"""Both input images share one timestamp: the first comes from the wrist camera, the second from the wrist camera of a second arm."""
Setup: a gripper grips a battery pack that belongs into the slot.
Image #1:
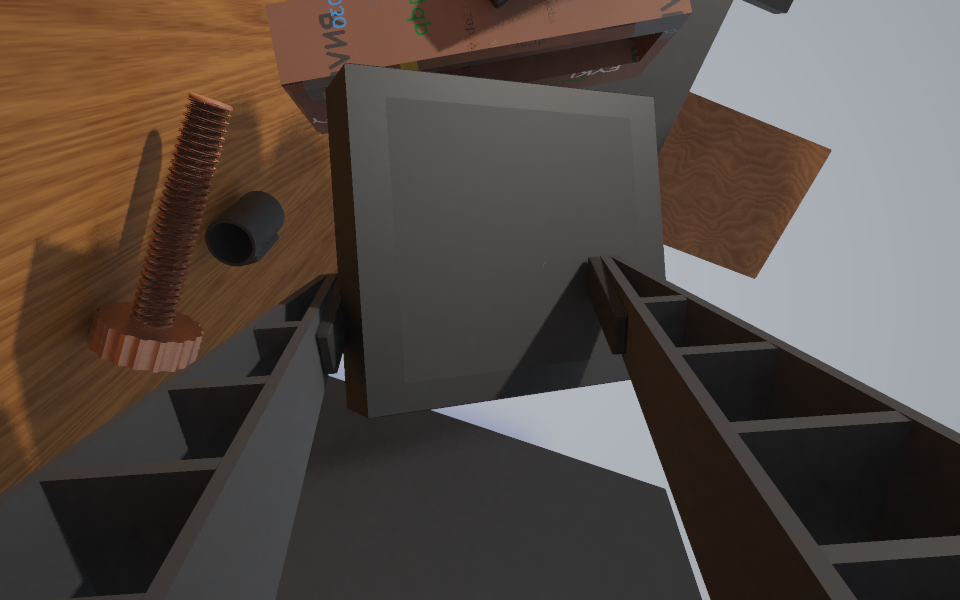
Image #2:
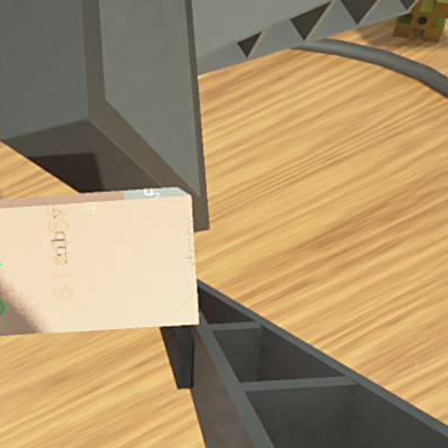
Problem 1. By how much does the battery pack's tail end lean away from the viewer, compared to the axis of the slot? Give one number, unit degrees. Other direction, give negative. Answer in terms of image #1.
-1
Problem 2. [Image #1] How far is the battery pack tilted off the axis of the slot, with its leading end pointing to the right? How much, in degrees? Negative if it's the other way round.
7
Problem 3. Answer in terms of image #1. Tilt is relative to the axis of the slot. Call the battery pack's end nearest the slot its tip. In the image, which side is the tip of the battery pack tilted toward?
Right
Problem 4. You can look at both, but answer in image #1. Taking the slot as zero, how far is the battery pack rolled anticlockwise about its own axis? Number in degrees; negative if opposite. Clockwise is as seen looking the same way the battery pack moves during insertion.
-24
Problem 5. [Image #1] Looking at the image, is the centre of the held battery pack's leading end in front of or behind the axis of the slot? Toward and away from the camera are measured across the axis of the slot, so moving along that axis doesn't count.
in front
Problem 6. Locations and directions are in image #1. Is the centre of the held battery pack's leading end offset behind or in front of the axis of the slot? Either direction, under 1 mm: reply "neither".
in front
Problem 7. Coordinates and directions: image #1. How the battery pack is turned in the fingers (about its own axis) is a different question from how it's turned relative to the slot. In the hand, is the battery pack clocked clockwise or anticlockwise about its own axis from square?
clockwise
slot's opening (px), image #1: (492, 75)
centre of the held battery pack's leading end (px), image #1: (501, 92)
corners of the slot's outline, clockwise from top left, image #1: (321, 92), (663, 31), (639, 61), (335, 116)
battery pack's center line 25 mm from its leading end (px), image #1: (510, 223)
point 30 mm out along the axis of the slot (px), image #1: (520, 221)
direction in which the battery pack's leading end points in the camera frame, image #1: [-0.07, -1.00, 0.00]
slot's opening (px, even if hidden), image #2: (83, 234)
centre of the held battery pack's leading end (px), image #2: (126, 195)
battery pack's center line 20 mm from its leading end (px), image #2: (118, 80)
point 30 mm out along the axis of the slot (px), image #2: (71, 53)
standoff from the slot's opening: 6.0 mm
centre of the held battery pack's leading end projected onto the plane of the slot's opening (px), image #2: (129, 231)
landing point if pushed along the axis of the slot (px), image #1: (495, 61)
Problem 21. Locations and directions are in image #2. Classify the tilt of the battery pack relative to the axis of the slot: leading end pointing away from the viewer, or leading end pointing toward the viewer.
toward
